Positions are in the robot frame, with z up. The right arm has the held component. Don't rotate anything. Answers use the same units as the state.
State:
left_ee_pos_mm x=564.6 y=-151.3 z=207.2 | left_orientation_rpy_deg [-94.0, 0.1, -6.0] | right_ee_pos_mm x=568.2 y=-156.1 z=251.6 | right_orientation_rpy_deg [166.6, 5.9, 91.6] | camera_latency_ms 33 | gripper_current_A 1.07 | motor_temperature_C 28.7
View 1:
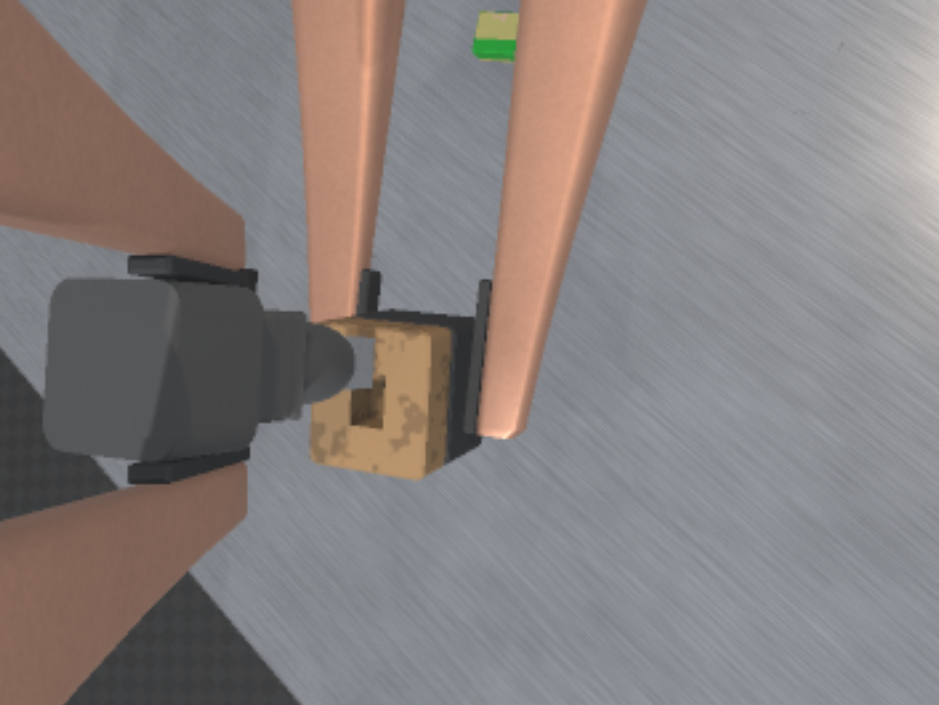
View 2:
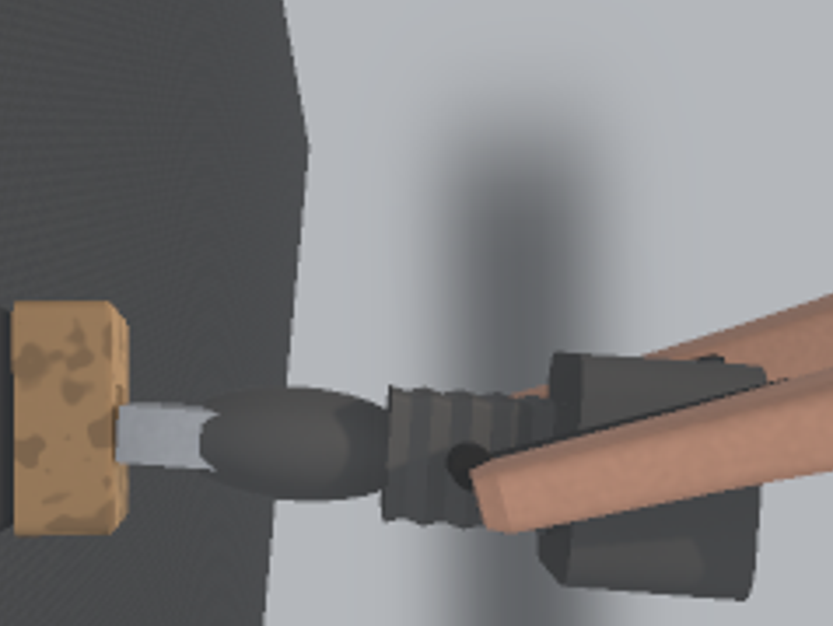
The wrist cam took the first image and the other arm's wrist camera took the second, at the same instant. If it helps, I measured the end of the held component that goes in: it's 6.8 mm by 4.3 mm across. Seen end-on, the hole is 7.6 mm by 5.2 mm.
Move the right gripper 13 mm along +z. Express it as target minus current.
x=0.0 y=0.0 z=13.0
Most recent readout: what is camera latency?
33 ms
